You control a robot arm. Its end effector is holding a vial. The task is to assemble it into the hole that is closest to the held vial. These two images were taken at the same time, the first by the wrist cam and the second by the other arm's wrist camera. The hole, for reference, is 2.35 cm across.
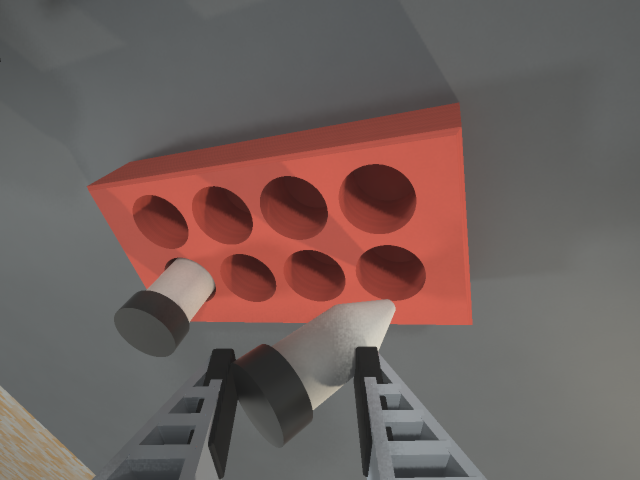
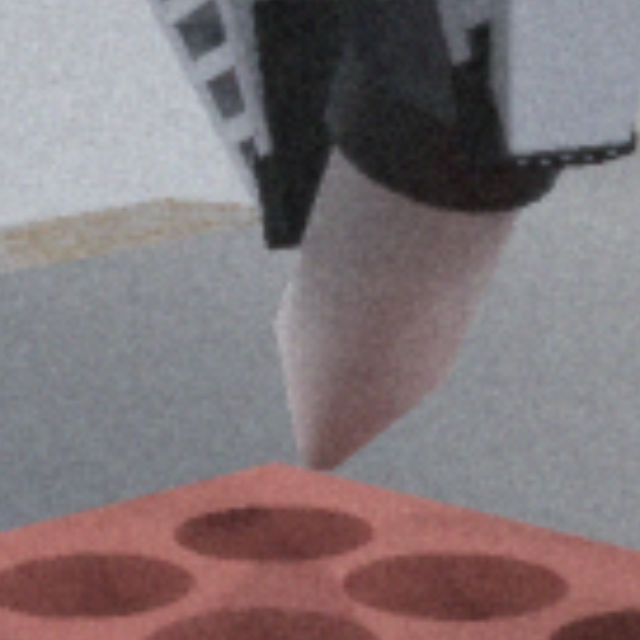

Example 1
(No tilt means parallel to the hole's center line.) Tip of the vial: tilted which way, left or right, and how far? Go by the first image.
32° to the right
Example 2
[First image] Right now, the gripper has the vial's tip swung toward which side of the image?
Right
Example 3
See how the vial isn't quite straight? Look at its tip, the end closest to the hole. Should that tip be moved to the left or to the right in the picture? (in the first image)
Left
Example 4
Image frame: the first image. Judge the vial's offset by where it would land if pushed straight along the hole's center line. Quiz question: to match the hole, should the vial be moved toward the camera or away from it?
Toward it
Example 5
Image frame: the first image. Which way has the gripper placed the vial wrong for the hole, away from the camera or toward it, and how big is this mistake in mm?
Away from the camera, 6.9 mm.
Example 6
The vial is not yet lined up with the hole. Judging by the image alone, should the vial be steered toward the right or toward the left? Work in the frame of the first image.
Toward the left
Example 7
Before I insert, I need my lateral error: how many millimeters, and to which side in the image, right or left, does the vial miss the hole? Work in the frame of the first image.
1.8 mm, right
